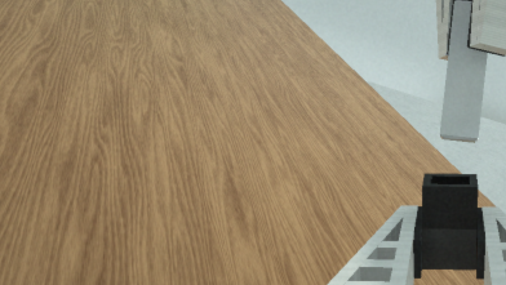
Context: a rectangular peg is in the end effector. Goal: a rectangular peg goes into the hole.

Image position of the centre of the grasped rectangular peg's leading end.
[458, 140]
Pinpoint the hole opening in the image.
[450, 179]
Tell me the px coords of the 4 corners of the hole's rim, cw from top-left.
[431, 175], [469, 176], [469, 184], [430, 183]
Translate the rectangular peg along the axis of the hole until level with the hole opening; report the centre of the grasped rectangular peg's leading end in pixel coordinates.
[457, 180]
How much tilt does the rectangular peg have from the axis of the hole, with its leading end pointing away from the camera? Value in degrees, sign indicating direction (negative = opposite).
-20
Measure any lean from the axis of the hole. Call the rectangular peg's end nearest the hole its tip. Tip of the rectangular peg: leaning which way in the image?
Left
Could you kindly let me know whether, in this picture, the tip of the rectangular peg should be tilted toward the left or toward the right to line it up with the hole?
The tip should be tilted toward the right.
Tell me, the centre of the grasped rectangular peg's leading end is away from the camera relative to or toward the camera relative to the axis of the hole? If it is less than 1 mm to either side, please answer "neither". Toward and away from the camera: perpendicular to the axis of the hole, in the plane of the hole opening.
neither
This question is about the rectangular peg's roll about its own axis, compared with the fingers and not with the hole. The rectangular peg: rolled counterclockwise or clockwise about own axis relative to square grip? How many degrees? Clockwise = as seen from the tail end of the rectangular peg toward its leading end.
27° clockwise
